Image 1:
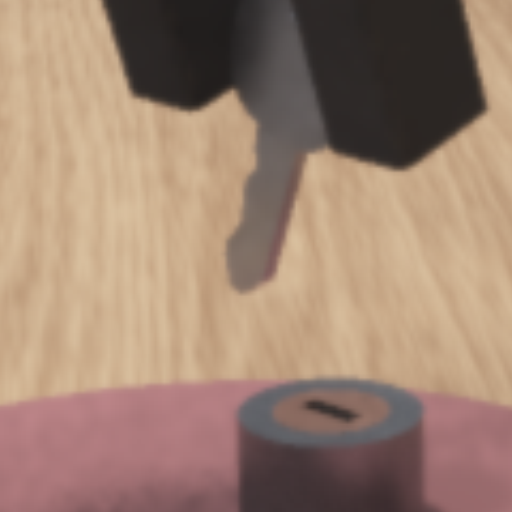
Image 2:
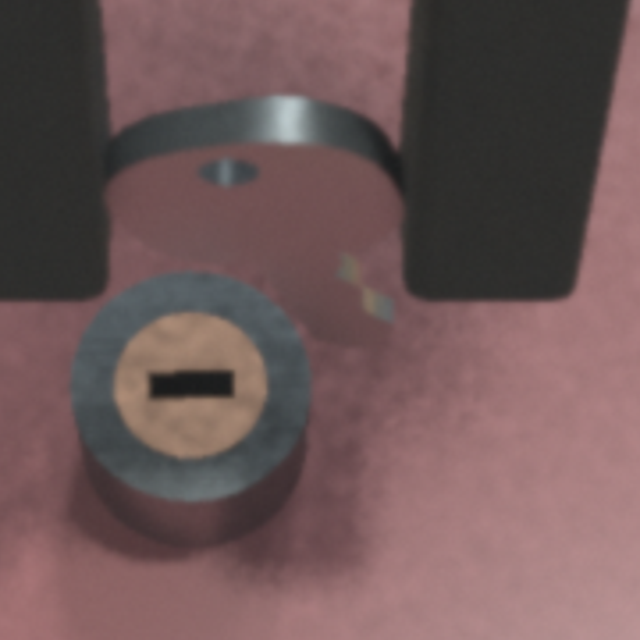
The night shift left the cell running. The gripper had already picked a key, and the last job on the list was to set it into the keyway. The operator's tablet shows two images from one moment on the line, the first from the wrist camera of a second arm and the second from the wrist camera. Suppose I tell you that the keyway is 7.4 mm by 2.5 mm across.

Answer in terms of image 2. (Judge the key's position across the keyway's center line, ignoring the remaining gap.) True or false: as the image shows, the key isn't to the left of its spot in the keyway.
True
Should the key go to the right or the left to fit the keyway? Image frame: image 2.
It should go to the left.
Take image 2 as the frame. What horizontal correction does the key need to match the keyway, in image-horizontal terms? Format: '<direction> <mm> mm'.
left 14.1 mm
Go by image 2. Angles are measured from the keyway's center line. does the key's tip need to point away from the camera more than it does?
no
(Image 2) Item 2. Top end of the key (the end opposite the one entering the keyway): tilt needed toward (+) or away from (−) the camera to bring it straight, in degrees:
-3°
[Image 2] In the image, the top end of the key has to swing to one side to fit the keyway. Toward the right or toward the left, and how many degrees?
Toward the right, 18°
